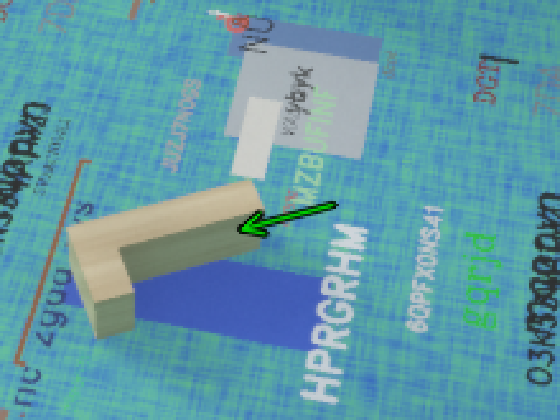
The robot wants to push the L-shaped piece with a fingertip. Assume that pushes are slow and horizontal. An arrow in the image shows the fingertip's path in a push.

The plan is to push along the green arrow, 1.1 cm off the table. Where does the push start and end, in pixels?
From [333, 204] to [242, 229]

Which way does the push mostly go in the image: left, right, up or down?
left

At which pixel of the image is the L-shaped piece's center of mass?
[152, 250]

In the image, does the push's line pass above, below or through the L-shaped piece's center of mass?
Through it

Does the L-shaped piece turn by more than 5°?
No
